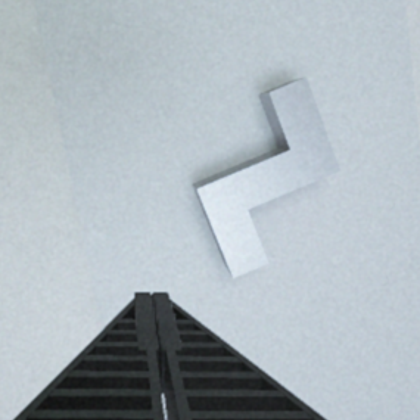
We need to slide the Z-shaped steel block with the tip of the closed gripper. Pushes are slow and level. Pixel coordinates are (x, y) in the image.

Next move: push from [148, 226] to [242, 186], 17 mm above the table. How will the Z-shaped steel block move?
It slides along with almost no turn.
